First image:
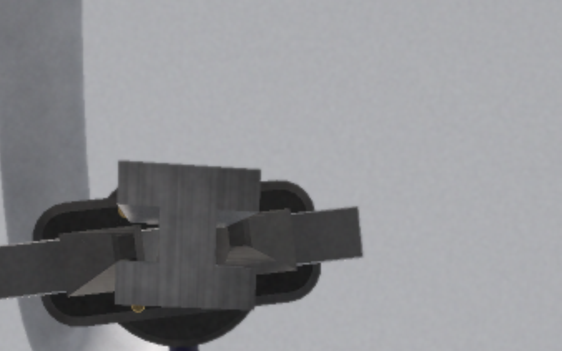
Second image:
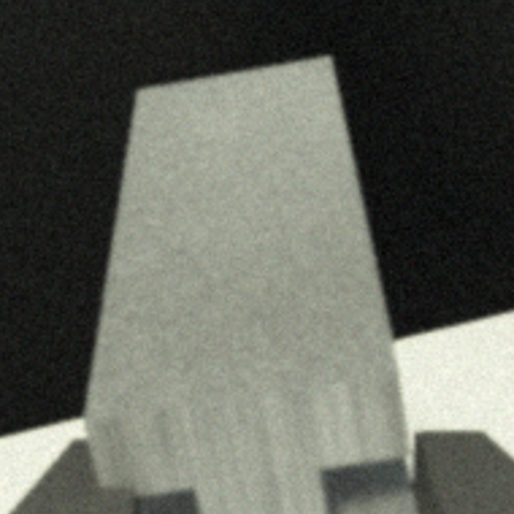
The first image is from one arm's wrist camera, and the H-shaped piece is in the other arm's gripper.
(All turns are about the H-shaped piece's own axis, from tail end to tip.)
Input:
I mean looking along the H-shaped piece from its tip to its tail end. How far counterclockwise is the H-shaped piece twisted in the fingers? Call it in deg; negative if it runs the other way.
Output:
-9.3
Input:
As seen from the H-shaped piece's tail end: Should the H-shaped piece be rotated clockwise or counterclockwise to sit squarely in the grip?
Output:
clockwise
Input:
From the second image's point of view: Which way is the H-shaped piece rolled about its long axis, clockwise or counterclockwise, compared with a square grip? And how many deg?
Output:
9.3° counterclockwise
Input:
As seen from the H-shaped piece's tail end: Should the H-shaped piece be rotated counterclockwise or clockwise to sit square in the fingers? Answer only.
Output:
clockwise
